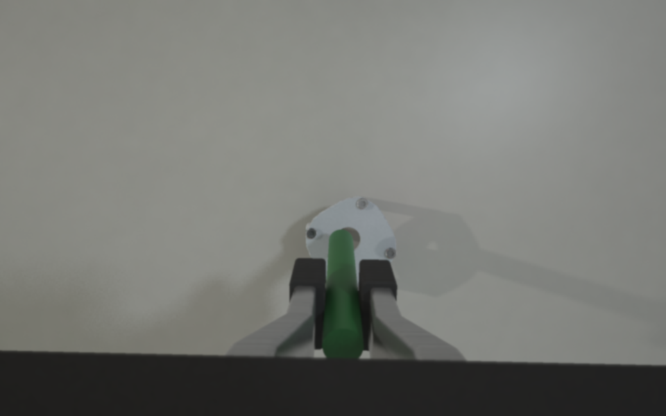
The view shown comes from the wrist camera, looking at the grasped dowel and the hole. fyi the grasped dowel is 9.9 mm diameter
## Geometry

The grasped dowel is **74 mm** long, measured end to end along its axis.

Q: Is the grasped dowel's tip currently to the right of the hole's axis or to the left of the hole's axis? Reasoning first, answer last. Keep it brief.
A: Tip at [340, 240], hole at [347, 239]
Gap along the axis ≈ 10.0 mm
Pushed straight in, it lands at [339, 237]
Its miss has a component of 8.8 px left
Scale that way ≈ 2.32 px/mm
Offset = 8.8 / 2.32 = 3.8 mm
Answer: left
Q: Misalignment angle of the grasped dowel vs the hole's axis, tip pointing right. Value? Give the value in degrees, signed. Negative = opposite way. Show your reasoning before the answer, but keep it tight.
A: Tip at [340, 240]
50 mm back along its center line: [342, 299]
If it were straight, that would be at [353, 266]
The difference has a component of 11.4 px left
At about 3.43 px/mm, that's 11.4 / 3.43 = 3.3 mm
Its rear end leans asin(3.3 / 50) = 4° that way, so its tip points right
Answer: 4
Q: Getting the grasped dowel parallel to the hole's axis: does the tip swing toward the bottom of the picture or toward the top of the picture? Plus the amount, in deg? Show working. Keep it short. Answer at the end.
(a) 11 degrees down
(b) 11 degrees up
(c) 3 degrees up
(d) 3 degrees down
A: Tip at [340, 240]
50 mm back along its center line: [342, 299]
If it were straight, that would be at [353, 266]
The difference has a component of 33.5 px toward the bottom of the picture
At about 3.39 px/mm, that's 33.5 / 3.39 = 9.9 mm
Its rear end leans asin(9.9 / 50) = 11° that way, so its tip points toward the top of the picture
Answer: a
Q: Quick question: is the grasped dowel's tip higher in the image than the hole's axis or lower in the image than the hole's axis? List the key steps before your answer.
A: Tip at [340, 240], hole at [347, 239]
Gap along the axis ≈ 10.0 mm
Pushed straight in, it lands at [339, 237]
Its miss has a component of 2.6 px toward the top of the picture
Scale that way ≈ 2.31 px/mm
Offset = 2.6 / 2.31 = 1.1 mm
Answer: higher
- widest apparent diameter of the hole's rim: 26 px
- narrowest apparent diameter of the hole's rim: 25 px
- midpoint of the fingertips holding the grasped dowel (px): [341, 290]
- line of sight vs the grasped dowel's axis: 20 degrees
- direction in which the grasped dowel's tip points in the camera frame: [0.01, -0.27, 0.96]
